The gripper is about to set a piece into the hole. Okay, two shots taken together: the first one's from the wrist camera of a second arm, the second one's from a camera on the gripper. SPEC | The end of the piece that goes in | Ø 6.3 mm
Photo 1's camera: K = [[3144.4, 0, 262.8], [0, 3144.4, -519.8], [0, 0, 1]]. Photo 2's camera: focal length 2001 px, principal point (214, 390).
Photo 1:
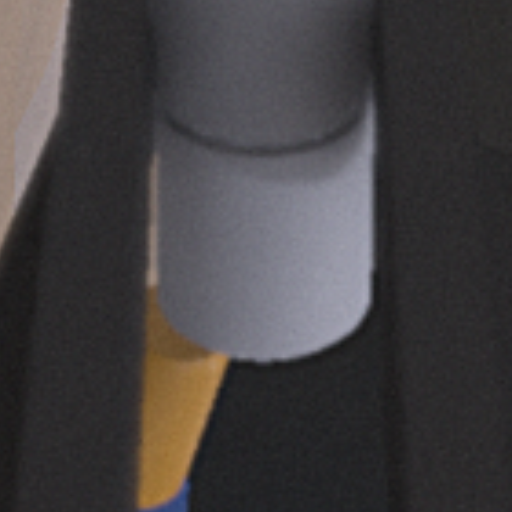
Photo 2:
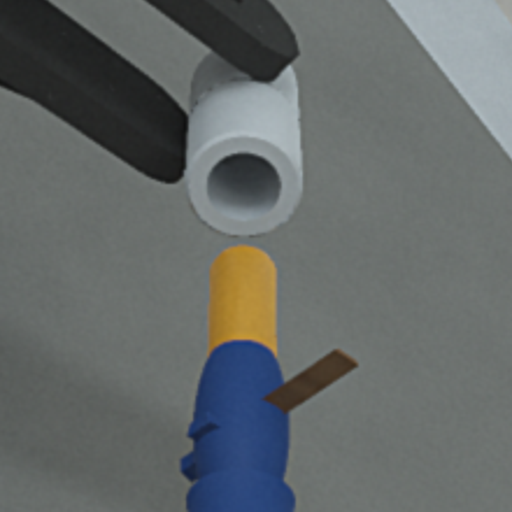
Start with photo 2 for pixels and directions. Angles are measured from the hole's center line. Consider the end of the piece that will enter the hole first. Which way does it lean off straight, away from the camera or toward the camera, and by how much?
Toward the camera, 18°
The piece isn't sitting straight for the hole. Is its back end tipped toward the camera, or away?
Away
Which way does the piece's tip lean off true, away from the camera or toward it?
Toward
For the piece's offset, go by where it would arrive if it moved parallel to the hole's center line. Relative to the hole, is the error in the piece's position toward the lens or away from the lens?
Away from the lens
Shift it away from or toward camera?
Toward
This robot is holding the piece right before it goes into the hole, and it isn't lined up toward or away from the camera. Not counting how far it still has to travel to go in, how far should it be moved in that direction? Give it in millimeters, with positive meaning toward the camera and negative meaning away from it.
+6.0 mm
